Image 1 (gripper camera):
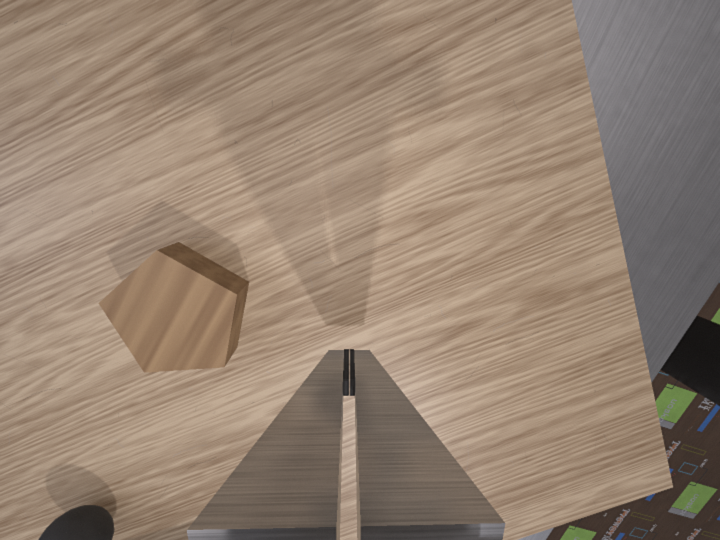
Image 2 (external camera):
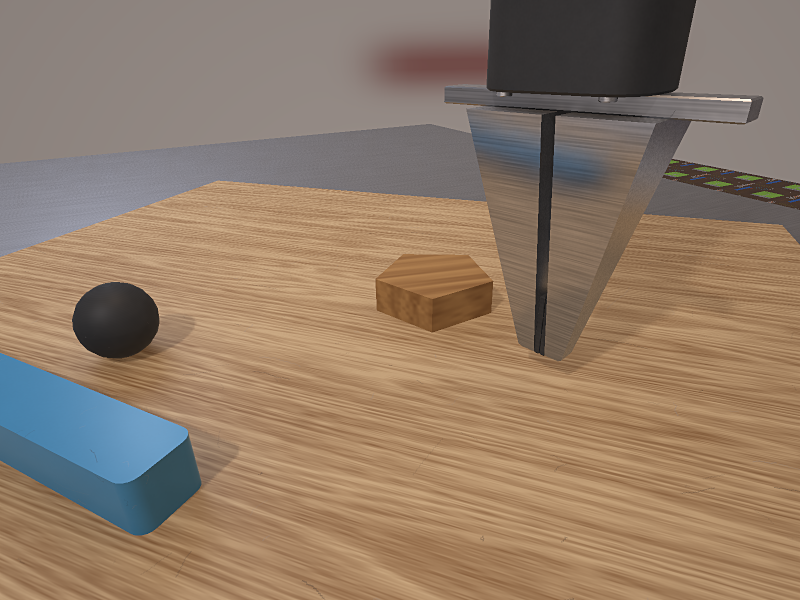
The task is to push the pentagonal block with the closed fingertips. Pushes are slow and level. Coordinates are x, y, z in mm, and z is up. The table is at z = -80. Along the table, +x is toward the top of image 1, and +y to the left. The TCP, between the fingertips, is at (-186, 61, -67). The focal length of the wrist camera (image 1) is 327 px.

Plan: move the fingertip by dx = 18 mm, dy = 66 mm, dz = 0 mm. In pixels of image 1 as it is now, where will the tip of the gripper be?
(203, 322)

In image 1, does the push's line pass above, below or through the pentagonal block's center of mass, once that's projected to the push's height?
Through it

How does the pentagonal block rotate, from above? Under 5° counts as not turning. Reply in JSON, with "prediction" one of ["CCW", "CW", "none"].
{"prediction": "none"}

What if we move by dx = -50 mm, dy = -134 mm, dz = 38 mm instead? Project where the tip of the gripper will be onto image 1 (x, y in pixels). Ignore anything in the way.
(672, 505)

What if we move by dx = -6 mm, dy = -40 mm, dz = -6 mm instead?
(428, 358)

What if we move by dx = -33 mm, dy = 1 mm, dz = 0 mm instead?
(347, 413)

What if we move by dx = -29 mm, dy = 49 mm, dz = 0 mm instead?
(249, 408)

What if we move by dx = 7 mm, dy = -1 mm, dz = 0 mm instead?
(352, 343)

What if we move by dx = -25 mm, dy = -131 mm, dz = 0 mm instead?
(607, 395)
